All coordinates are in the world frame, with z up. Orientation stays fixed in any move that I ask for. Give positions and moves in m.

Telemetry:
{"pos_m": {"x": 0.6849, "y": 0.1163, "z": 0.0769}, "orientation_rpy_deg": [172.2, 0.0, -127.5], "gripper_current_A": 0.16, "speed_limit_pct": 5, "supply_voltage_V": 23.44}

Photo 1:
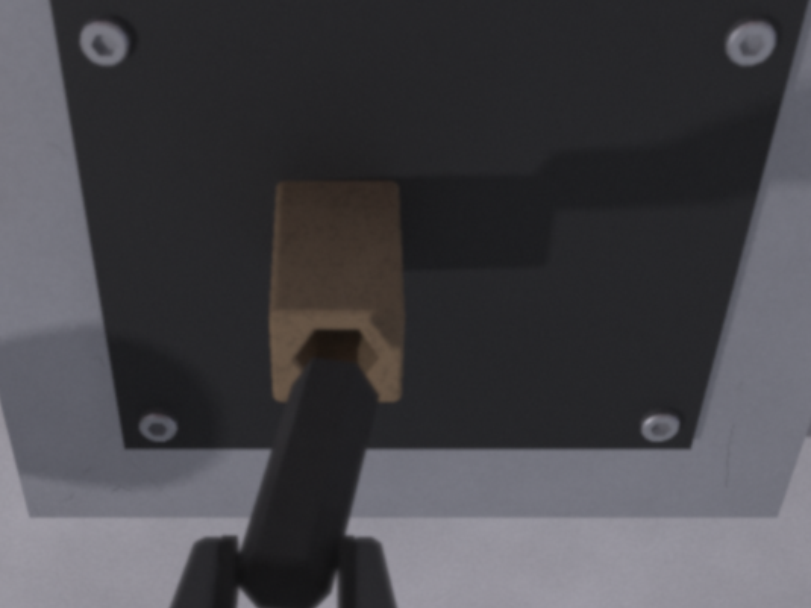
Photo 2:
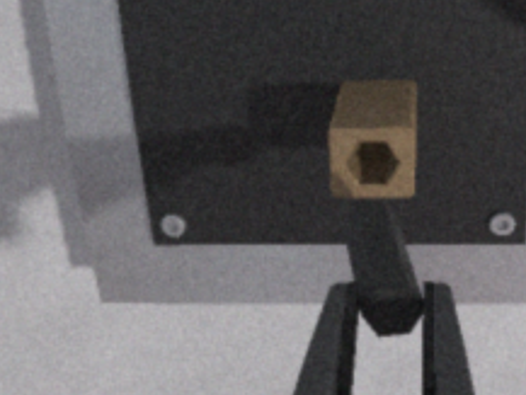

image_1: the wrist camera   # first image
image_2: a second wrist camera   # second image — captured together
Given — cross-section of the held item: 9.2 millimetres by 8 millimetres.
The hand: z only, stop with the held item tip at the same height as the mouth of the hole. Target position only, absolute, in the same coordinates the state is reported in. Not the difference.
{"x": 0.6849, "y": 0.1163, "z": 0.0664}
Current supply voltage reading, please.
23.44 V
